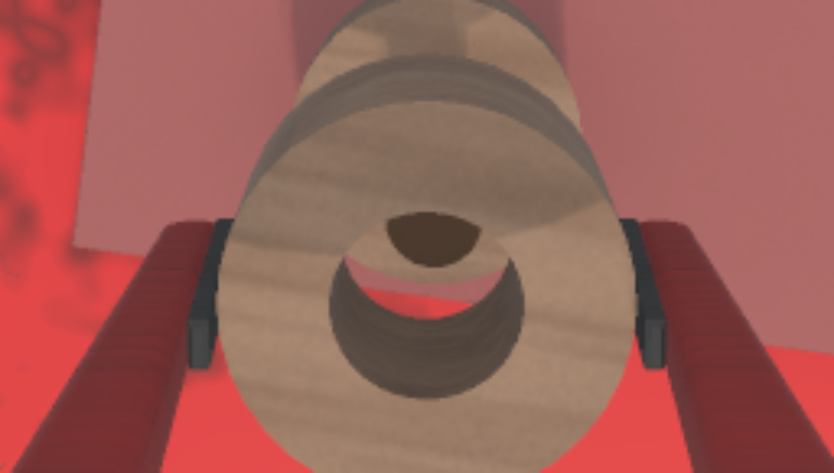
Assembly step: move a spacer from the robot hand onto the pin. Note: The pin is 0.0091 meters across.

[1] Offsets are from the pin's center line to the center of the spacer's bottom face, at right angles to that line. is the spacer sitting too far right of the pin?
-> no
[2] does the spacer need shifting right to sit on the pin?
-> yes
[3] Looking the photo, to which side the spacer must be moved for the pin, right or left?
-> Right
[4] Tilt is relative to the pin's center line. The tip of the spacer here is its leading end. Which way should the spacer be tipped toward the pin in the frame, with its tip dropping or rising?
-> dropping
